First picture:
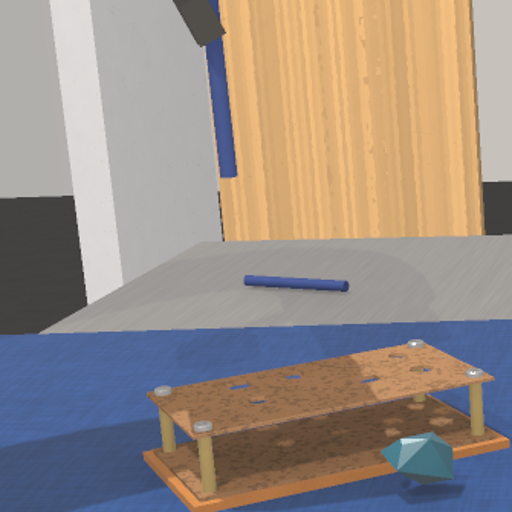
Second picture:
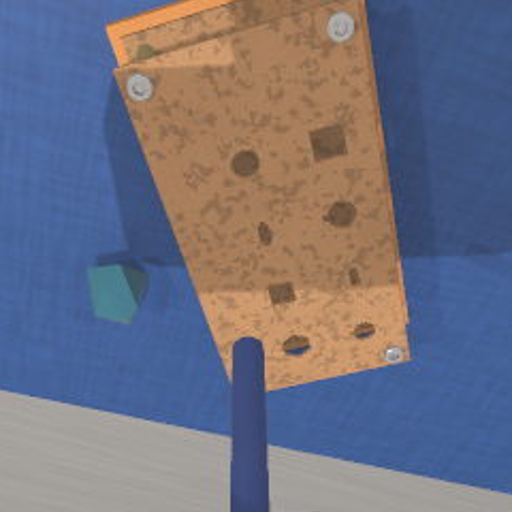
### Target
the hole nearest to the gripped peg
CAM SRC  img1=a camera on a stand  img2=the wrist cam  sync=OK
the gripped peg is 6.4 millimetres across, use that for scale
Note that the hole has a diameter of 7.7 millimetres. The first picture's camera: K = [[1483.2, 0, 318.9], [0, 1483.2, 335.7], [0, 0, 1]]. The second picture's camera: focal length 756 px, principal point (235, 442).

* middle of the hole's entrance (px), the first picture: (259, 399)
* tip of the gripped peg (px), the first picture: (228, 176)
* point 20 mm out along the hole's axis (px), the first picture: (254, 349)
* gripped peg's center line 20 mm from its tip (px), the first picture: (222, 121)
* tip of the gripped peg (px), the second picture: (248, 349)
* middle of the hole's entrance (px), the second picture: (245, 165)
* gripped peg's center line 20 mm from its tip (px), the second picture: (248, 417)
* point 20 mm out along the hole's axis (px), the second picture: (247, 200)
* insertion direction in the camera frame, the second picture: [-0.02, -0.72, 0.69]
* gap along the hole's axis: 86.0 mm
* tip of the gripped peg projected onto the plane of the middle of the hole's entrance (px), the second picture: (239, 154)
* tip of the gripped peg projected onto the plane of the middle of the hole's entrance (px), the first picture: (251, 402)

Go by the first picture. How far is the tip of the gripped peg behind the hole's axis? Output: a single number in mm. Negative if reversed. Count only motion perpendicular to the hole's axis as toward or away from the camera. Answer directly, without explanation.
-1.9

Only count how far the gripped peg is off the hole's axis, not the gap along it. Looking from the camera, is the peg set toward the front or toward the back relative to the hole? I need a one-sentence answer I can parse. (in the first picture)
It is set toward the front.

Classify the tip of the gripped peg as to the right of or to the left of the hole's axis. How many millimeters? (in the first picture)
3.1 mm left

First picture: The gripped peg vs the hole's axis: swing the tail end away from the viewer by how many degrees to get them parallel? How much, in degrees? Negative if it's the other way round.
1.2

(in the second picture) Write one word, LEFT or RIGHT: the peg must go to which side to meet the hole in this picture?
RIGHT
